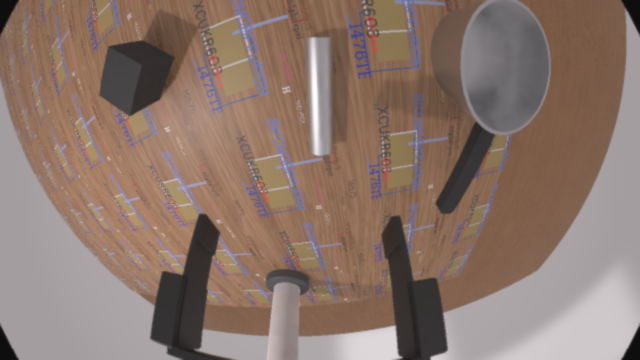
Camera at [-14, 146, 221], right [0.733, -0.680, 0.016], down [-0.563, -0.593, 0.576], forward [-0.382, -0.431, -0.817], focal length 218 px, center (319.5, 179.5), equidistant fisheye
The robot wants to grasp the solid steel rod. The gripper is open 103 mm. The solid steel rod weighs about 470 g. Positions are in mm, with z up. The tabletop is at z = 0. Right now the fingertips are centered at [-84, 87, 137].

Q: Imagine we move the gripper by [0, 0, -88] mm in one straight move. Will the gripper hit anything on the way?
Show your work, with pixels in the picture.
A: Path of the gripper's tip: [297, 226] to [304, 153]
Height above the table: 137 mm to 50 mm
Nothing is in the way.
Answer: No.
